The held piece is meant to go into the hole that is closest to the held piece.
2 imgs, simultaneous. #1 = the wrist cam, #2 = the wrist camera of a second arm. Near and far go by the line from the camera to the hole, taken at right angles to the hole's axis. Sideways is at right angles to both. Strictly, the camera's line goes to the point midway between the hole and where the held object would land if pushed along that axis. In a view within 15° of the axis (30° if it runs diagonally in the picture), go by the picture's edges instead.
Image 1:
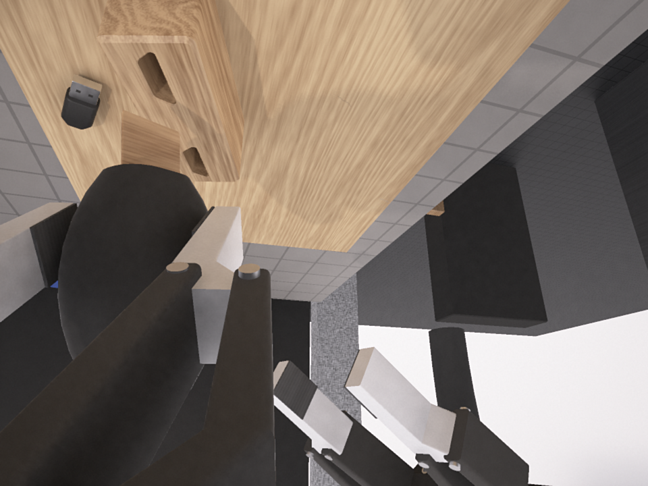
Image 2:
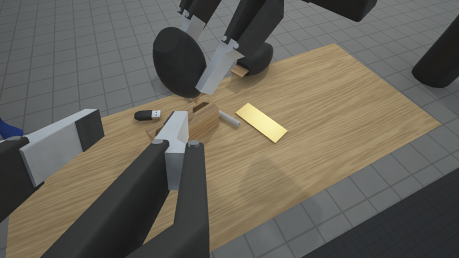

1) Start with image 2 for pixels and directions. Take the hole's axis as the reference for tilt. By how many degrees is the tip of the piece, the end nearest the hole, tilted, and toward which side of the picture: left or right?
12.2° to the right
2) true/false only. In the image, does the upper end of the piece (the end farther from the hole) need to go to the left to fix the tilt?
false
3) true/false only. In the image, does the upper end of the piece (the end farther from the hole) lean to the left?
true
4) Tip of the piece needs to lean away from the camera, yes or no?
No
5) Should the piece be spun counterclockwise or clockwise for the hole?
Clockwise
